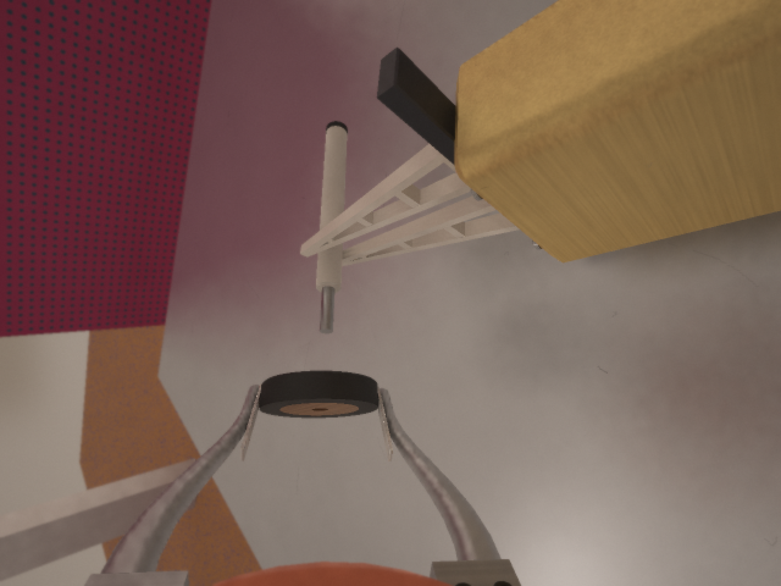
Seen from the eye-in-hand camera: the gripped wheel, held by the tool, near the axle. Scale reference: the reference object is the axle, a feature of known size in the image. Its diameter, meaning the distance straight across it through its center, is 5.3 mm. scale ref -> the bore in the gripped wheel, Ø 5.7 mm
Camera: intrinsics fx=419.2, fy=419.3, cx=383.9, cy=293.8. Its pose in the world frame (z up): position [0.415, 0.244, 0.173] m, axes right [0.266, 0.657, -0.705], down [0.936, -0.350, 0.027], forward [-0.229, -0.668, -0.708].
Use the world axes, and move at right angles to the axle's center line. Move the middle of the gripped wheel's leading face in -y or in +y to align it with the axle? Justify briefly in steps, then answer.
Move right ≈ 1.0 mm, along [0.28, 0.54, -0.79]
Move away from the camera ≈ 2.5 mm, along [0.16, -0.84, -0.52]
y: 1.0 × 0.54 + 2.5 × -0.84 = -1.6 mm
Answer: -y
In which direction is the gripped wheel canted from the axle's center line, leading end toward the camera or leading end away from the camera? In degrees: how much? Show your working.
If it were straight, the gripped wheel would be seen about 77° from end-on
It's seen about 78° from end-on
Its back end leans 78 - 77 = 1° away from the camera, so its leading end points toward the camera
Answer: 1° toward
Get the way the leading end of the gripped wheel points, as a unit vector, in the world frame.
[-0.96, 0.02, -0.29]
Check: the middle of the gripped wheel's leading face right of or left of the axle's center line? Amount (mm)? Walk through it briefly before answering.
Leading end at (320, 384), axle at (326, 331)
Gap along the axis ≈ 21.3 mm
Pushed straight on, it lands at (323, 329)
Its miss has a component of 2.6 px left
Scale that way ≈ 2.59 px/mm
Offset = 2.6 / 2.59 = 1.0 mm
Answer: 1.0 mm left
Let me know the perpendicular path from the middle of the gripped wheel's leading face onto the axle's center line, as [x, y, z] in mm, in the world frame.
[0.7, -1.6, -2.1]
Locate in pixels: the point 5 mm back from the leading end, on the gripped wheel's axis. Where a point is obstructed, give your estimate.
(320, 397)
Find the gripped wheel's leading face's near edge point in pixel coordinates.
(321, 369)
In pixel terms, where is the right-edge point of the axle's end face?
(332, 331)
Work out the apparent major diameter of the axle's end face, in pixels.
14
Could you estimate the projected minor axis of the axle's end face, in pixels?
5
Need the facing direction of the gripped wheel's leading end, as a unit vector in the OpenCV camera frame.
[-0.04, -0.91, 0.41]
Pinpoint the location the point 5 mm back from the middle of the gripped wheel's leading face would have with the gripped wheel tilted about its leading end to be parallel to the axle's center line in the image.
(319, 397)
